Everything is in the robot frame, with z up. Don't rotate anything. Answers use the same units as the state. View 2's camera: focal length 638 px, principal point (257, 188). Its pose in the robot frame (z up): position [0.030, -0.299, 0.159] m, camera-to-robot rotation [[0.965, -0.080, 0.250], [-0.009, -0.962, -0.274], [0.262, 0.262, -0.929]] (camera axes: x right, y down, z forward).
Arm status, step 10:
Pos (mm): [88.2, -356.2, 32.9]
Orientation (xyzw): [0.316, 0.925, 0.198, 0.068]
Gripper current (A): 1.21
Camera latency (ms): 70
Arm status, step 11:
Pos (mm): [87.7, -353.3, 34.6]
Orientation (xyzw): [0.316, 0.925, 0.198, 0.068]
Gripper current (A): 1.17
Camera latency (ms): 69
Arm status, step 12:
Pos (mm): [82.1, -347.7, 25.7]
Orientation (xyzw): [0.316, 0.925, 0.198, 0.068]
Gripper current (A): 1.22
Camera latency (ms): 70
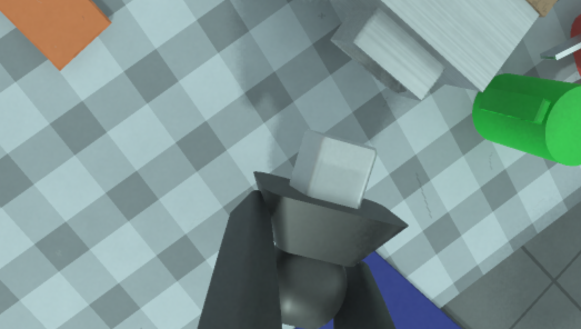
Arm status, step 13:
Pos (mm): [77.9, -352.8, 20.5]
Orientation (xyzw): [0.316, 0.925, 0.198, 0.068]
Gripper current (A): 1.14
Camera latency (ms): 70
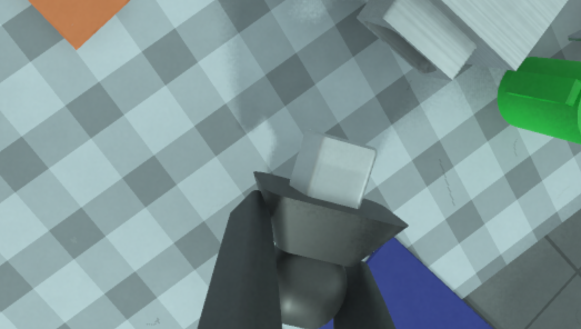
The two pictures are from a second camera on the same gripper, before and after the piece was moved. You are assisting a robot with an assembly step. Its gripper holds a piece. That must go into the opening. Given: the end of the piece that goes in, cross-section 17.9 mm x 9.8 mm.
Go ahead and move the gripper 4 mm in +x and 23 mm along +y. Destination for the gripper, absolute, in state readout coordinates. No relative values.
[81.9, -329.8, 20.5]
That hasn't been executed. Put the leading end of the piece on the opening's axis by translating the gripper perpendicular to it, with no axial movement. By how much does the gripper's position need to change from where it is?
[-1.3, 1.0, -0.5]
